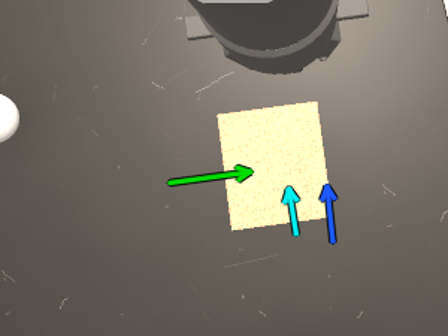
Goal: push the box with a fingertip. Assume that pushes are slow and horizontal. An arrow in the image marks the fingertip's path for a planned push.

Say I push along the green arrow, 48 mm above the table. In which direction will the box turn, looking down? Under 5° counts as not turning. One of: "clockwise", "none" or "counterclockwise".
none
